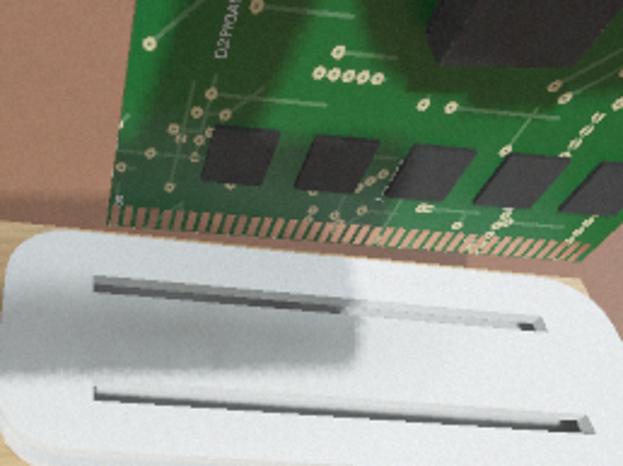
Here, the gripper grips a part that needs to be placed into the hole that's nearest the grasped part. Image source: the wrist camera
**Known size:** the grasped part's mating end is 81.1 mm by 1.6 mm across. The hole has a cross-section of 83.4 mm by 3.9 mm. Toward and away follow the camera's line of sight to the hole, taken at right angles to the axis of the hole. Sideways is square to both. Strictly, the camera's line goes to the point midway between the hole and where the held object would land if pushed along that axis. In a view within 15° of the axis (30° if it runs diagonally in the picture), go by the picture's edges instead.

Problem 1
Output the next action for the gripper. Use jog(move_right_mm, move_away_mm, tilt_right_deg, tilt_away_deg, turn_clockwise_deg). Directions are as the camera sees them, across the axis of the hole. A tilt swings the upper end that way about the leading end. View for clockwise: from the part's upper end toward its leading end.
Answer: jog(2.9, -4.0, 2, 0, 0)
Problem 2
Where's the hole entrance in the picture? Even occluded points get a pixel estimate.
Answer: (329, 304)
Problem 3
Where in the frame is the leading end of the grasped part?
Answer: (350, 241)
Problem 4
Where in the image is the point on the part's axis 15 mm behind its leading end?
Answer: (400, 158)
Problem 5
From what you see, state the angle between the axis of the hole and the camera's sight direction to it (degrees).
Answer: 50
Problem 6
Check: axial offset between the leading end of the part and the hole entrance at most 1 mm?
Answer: No
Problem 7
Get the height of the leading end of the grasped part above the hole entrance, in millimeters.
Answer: 9.7
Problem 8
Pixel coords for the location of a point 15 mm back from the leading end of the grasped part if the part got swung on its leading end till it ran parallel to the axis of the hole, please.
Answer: (403, 160)
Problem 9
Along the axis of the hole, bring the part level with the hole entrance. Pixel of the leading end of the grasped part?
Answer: (323, 283)
